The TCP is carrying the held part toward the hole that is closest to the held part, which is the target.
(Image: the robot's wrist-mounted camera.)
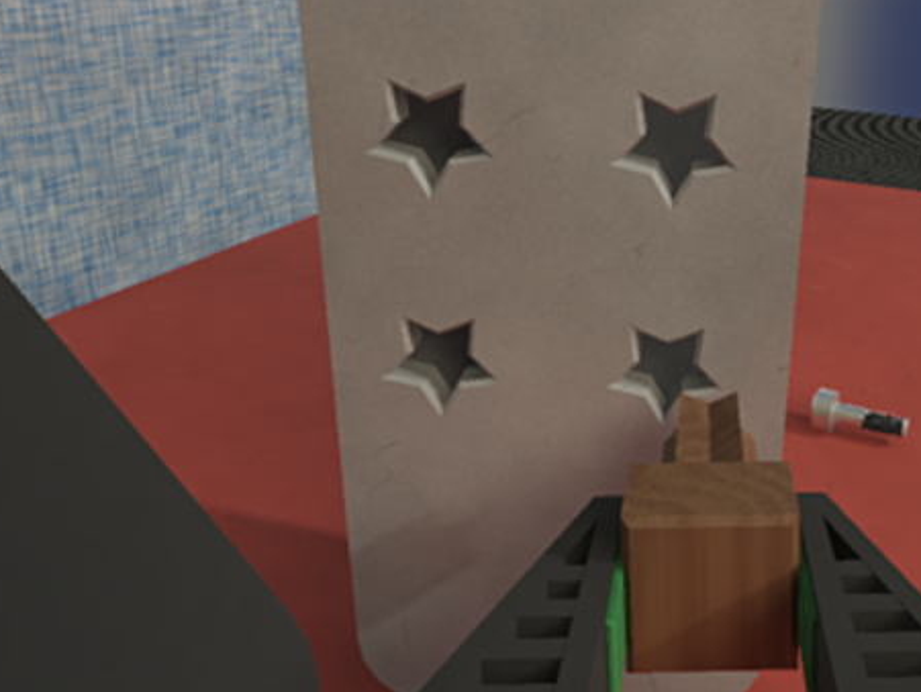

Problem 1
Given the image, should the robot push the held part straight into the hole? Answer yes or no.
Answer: No. Swing the held part's tail end 7° away from the camera, pivoting on its tip. Roll it 4° clockwise, as seen from its tail end. Shift the held part 8.3 mm left and 4.5 mm towards the camera. Then slide it straight in.
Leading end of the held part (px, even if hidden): (709, 426)
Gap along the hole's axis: 11.0 mm
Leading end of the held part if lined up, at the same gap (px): (662, 401)
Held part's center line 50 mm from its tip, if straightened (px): (709, 630)
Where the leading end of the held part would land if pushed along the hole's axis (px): (709, 395)
